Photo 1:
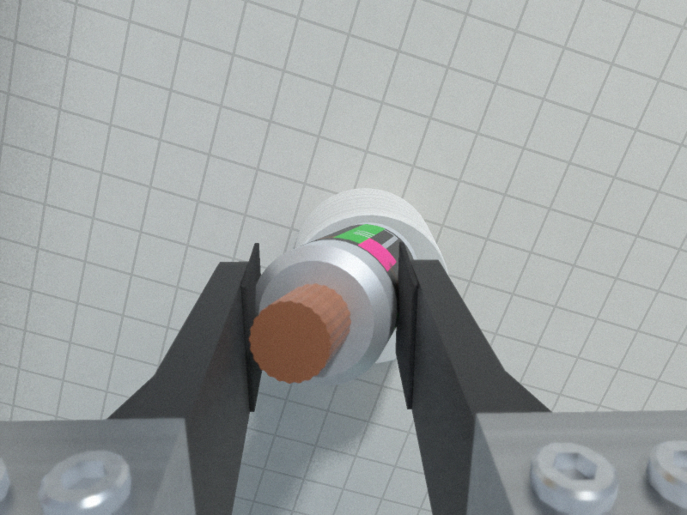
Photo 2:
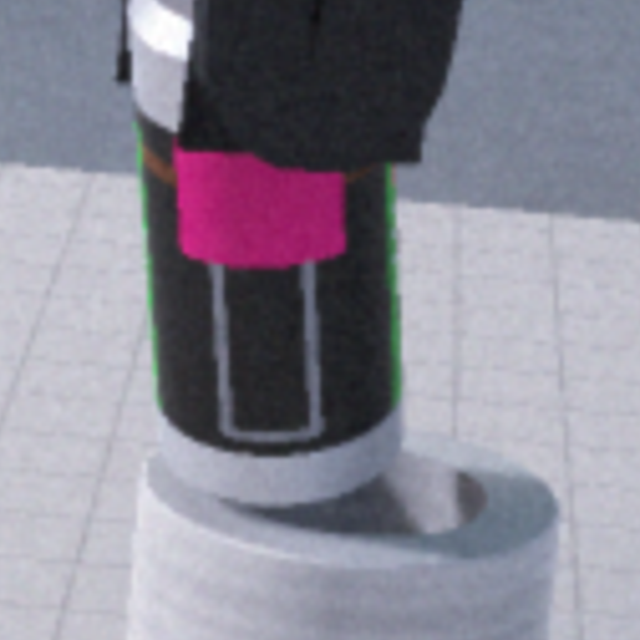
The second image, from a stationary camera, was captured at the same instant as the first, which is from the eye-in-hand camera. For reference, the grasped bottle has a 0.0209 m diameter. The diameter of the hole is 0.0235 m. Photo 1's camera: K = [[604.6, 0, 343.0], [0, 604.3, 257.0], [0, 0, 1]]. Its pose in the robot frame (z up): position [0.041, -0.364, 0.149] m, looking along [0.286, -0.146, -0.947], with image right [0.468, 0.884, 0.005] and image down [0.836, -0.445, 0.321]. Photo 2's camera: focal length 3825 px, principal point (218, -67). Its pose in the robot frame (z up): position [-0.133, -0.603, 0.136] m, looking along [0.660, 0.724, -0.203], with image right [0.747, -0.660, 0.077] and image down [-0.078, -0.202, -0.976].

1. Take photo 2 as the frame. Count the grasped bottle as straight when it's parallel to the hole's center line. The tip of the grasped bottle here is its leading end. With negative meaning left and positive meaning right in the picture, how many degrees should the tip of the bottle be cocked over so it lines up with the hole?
-6°
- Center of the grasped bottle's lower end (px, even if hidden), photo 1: (370, 270)
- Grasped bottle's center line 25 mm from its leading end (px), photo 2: (268, 200)
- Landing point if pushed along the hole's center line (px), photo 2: (279, 486)
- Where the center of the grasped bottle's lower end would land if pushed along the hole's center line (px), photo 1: (370, 265)
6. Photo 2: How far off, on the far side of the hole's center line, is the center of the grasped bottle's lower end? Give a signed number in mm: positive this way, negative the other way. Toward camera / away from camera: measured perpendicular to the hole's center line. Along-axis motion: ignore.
-1.5
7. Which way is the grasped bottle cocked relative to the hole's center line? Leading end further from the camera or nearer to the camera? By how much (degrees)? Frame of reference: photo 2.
Further, 16°
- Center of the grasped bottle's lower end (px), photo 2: (282, 452)
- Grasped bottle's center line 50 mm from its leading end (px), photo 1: (306, 327)
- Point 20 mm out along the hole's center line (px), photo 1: (373, 331)
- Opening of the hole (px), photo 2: (351, 487)
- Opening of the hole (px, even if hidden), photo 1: (368, 292)
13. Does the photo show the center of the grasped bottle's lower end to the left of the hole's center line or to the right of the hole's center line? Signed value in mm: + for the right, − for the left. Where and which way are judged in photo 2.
-6.1
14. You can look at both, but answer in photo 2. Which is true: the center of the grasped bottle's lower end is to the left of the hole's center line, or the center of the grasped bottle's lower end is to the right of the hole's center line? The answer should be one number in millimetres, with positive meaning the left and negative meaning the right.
6.1
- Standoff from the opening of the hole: 3.1 mm
